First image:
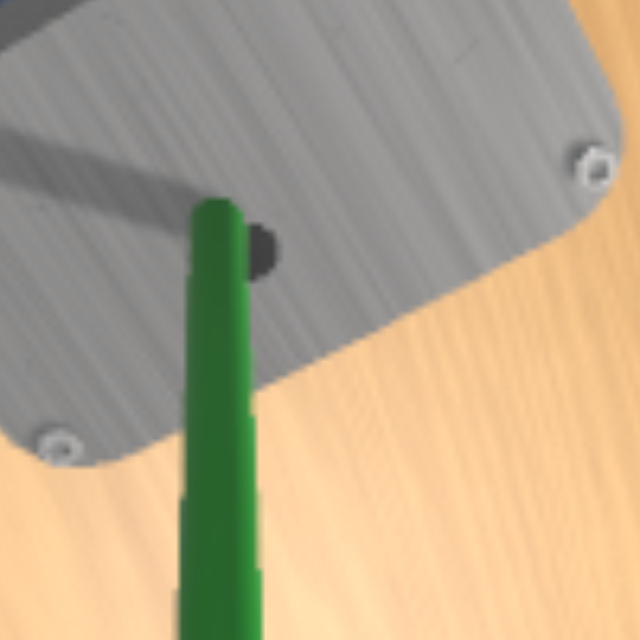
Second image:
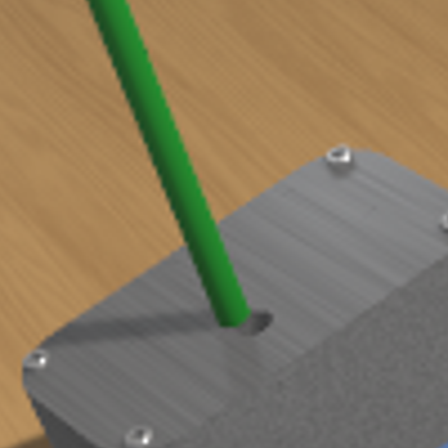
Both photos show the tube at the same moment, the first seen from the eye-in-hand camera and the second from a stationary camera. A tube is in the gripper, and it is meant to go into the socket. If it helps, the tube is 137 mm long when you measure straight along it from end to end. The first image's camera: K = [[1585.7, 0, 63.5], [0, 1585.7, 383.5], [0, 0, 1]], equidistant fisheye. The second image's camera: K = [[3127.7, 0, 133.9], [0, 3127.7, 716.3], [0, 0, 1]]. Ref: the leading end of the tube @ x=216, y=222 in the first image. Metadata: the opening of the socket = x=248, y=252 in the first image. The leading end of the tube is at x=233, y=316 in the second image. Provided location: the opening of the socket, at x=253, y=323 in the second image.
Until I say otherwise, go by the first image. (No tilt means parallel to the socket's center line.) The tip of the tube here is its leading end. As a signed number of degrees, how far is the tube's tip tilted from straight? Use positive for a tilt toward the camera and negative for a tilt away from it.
+2°
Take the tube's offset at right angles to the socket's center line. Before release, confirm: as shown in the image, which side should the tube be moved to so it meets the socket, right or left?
Right
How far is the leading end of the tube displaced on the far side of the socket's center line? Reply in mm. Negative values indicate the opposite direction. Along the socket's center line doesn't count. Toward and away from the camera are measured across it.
-3.6
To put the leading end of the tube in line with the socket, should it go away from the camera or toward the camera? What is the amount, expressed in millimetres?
3.6 mm away
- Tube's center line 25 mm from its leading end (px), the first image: x=218, y=330
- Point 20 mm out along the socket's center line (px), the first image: x=250, y=331
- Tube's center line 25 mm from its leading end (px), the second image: x=188, y=204
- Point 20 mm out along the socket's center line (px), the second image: x=216, y=231
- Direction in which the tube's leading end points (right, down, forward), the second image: [0.33, 0.67, 0.67]
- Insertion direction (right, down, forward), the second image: [0.34, 0.70, 0.63]
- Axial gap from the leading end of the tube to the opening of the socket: 0.3 mm
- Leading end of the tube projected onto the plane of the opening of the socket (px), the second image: x=234, y=317
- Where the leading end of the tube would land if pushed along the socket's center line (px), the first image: x=216, y=221
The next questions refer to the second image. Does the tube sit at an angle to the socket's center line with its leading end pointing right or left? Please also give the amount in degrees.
0°
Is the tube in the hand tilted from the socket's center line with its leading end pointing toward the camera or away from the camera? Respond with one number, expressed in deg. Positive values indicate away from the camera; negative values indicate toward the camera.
2
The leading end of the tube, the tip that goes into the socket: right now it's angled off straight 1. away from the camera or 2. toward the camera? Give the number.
1
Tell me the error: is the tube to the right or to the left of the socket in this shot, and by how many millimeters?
To the left, 2.8 millimeters
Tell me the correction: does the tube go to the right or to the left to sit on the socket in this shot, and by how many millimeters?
To the right, 2.8 millimeters
